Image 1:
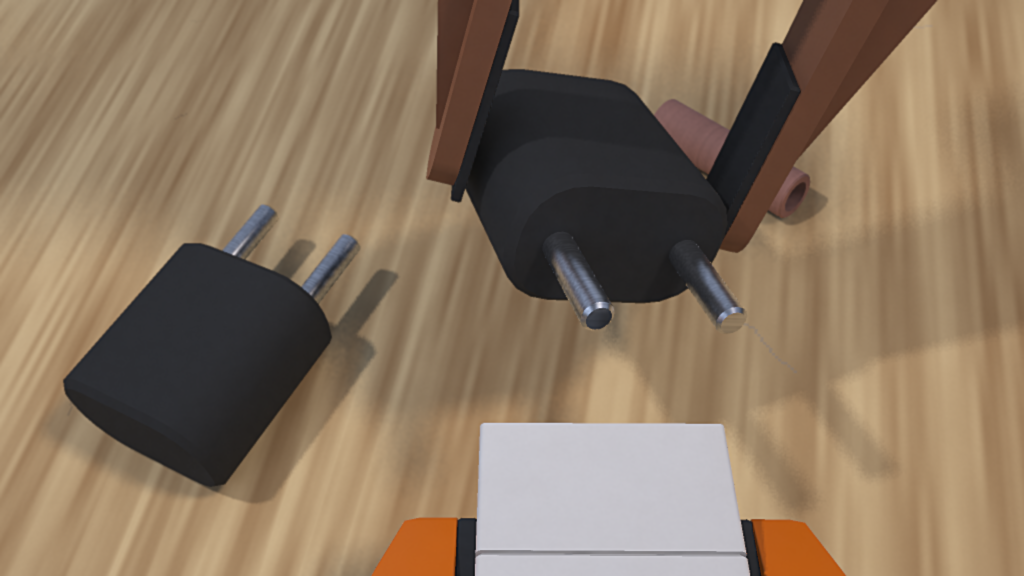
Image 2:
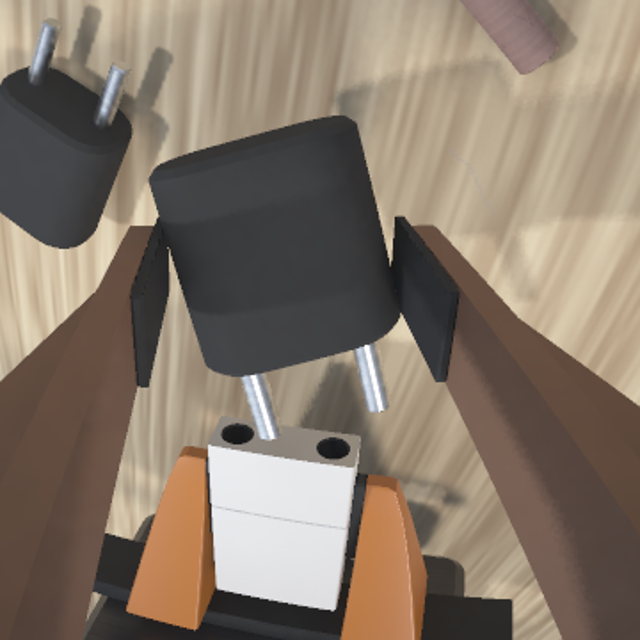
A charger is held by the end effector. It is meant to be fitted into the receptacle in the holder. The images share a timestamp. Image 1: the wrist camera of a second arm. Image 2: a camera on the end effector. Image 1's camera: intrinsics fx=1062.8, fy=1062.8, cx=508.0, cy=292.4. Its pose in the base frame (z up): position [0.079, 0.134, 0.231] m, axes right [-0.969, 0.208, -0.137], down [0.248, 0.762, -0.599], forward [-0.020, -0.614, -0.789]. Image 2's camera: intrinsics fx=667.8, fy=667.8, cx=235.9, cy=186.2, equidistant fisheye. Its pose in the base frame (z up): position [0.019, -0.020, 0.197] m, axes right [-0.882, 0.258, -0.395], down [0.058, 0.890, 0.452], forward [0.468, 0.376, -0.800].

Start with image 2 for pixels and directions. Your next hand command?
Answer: Tilt the charger's back end 16° to the right and 8° nearer to the camera, pivoting on its leading end. Roll it 16° clockwise, as seen from its back end. Move the charger 7.1 mm to the left and 9.6 mm further from the camera. Then push it straight in.
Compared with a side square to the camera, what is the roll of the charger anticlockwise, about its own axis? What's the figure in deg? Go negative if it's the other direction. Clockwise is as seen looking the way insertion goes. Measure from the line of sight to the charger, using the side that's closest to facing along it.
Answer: -2
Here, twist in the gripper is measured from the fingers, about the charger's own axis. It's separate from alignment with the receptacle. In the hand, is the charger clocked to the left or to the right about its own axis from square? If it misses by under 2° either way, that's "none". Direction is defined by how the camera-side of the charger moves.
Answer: none
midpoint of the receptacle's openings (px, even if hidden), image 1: [600, 448]
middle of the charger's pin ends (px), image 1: [667, 320]
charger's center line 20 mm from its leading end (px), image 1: [611, 231]
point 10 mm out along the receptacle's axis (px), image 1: [595, 385]
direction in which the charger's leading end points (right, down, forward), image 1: [0.28, 0.60, -0.75]
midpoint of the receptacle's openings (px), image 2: [284, 441]
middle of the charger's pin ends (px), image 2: [325, 421]
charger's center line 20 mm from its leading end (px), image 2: [297, 317]
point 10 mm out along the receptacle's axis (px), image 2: [286, 401]
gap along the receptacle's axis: 13.4 mm
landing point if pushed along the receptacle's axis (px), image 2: [321, 476]
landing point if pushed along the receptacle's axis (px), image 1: [679, 404]
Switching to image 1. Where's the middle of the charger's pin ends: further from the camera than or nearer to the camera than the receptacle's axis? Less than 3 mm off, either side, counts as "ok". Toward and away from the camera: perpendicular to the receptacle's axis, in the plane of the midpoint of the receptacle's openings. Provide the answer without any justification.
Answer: nearer
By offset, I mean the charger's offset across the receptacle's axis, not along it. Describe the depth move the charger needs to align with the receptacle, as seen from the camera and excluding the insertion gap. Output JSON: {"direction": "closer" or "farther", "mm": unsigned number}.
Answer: {"direction": "farther", "mm": 7.0}
